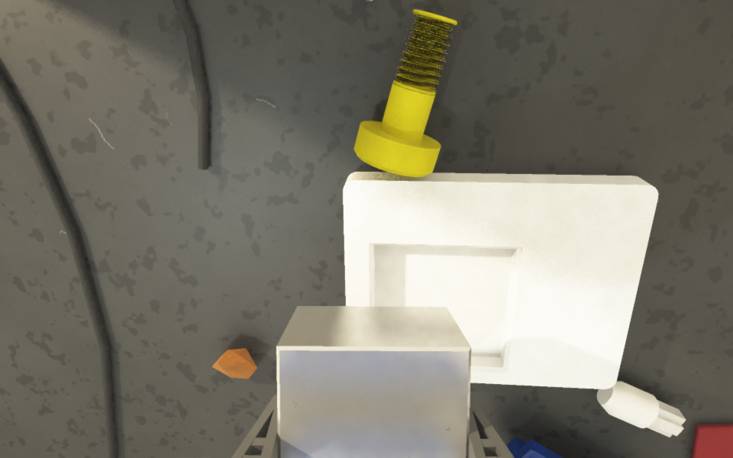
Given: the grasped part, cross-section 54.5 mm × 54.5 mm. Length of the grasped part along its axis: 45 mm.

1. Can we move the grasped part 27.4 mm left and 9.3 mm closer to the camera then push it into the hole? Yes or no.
No. That move goes the wrong way. Tilt the grasped part's back end 5° left and 16° farther from the camera, pivoting on its leading end. Move the grasped part 27.4 mm right and 9.3 mm closer to the camera. Then guide it straight in.

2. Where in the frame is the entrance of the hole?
[441, 310]

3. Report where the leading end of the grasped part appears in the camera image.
[371, 377]

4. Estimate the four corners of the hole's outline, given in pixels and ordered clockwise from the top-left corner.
[372, 246], [518, 250], [503, 369], [373, 363]

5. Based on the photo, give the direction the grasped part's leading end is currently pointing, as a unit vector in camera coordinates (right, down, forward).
[0.00, -0.10, 0.99]

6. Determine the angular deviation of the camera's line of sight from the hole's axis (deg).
32°

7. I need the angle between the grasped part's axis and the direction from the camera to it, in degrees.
23°

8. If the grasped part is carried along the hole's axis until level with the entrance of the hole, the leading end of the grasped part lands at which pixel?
[376, 328]

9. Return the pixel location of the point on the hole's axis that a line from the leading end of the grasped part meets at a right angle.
[446, 358]
